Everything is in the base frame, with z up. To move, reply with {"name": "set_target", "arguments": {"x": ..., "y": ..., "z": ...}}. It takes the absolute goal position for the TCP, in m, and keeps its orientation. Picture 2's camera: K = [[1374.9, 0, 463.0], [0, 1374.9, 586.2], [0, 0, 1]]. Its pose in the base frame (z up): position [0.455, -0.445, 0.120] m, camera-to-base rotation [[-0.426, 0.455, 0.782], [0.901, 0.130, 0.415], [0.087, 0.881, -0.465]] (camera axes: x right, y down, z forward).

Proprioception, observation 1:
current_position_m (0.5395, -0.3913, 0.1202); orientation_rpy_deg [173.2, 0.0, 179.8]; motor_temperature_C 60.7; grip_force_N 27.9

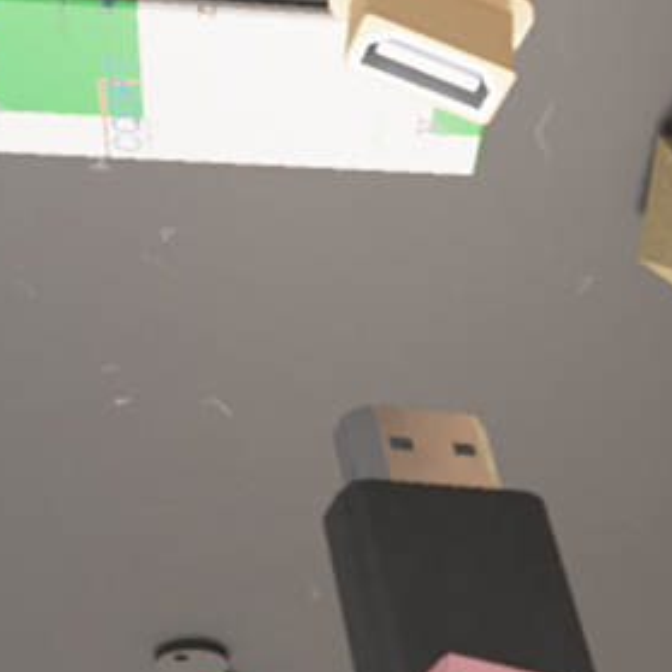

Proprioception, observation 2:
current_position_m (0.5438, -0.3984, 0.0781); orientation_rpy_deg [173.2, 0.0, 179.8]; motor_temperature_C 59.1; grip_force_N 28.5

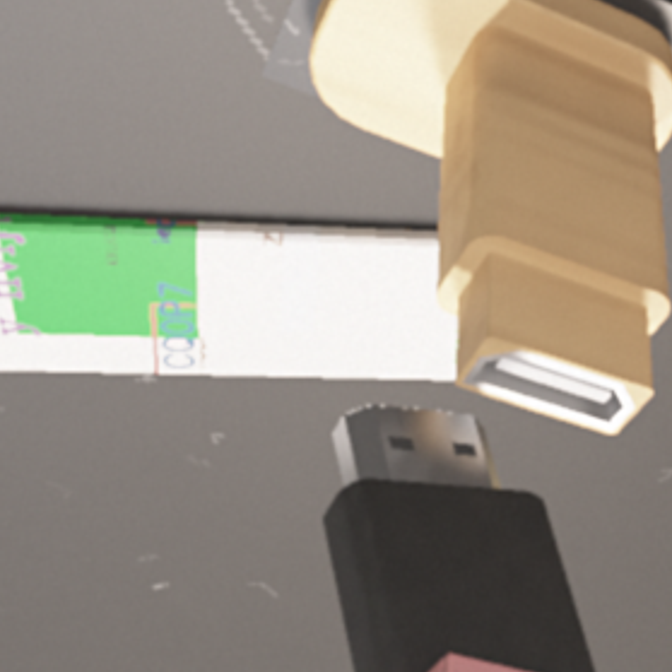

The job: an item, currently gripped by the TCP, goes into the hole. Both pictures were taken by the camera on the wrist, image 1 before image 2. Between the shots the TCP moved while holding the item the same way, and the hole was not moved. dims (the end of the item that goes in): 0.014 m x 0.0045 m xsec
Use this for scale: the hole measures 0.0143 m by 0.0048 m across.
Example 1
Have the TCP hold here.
{"name": "set_target", "arguments": {"x": 0.5438, "y": -0.3984, "z": 0.0781}}
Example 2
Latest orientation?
[173.2, 0.0, 179.8]
